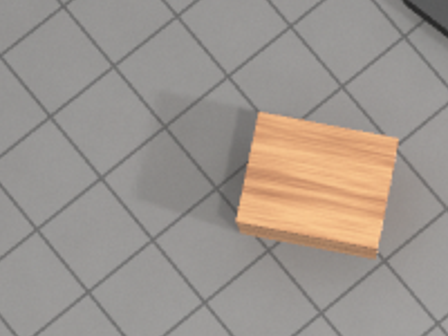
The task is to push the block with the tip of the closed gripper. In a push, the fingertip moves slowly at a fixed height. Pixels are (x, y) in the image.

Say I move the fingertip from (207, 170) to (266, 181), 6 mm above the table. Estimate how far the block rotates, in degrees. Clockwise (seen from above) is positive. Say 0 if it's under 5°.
0
